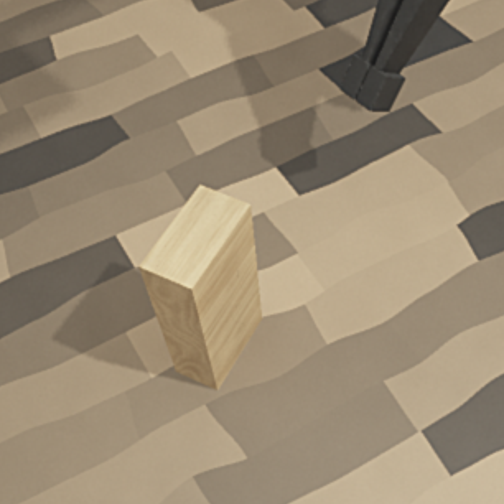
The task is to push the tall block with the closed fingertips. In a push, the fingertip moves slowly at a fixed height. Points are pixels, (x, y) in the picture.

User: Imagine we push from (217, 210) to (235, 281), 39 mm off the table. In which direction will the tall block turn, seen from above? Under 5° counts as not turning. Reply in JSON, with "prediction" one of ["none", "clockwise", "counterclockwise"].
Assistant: {"prediction": "clockwise"}
